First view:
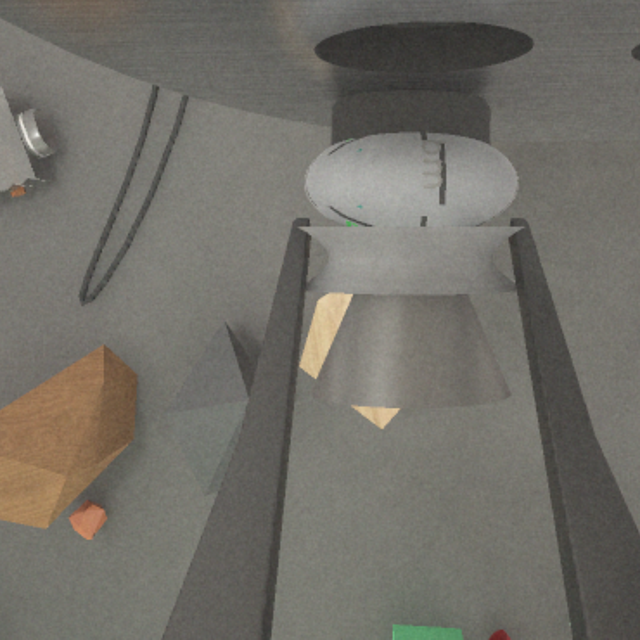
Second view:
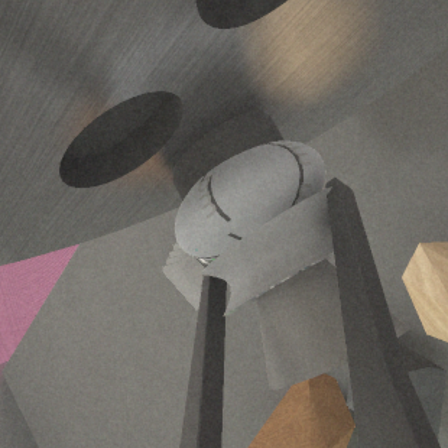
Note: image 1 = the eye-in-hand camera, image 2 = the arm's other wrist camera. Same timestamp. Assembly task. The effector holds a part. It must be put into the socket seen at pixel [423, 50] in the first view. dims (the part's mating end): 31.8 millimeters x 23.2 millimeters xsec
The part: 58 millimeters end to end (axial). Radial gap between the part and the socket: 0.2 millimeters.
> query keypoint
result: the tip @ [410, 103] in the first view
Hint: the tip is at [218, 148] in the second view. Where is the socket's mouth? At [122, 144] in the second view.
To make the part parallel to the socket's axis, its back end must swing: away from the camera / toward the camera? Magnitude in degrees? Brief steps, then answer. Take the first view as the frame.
If it were straight, the part would be seen about 77° from end-on
It's seen about 78° from end-on
Its back end leans 78 - 77 = 1° away from the camera, so its tip points toward the camera
Answer: Toward, 1°
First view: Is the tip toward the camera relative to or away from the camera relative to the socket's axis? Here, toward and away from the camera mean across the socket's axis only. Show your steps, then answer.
The first view: tip at [410, 103], socket at [423, 50]
The second view: tip at [218, 148], socket at [122, 144]
Let g be the gap along the axis, d the offset away from the first view's camera, and s the offset to the right in the first view
s ≈ -2.3 mm
In the first view it looks 9.9 mm out along the axis: 0.95 g + 0.3 d = 9.9
In the second view it looks 20.7 mm across the axis (right is positive): 0.76 d + 0.65 s = 20.7
Solving: g = 1.2 mm, d = 29.2 mm
Answer: Away
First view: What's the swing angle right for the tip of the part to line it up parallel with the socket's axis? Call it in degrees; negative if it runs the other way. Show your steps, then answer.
Tip at [410, 103]
50 mm back along its center line: [410, 352]
If it were straight, that would be at [415, 353]
The difference has a component of 4.7 px left
At about 5.0 px/mm, that's 4.7 / 5.0 = 0.9 mm
Its back end leans asin(0.9 / 50) = 1° that way, so its tip points right
Answer: -1
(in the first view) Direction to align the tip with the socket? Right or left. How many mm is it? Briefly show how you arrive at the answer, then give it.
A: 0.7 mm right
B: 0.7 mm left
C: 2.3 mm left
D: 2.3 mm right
Tip at [410, 103], socket at [423, 50]
Gap along the axis ≈ 1.2 mm
Pushed straight in, it lands at [410, 97]
Its miss has a component of 13.3 px left
Scale that way ≈ 5.75 px/mm
Offset = 13.3 / 5.75 = 2.3 mm
Answer: D
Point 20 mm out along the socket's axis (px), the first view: [425, 185]
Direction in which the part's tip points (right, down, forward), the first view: [0.00, -1.00, 0.00]
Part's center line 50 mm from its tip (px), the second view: [316, 329]
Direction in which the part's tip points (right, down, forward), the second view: [-0.47, -0.87, 0.17]
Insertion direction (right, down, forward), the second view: [-0.47, -0.86, 0.18]
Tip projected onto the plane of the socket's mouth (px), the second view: [216, 144]
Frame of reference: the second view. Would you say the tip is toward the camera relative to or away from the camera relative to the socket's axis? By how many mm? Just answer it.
Away, 22.8 mm
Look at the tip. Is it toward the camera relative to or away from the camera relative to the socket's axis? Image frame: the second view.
Away
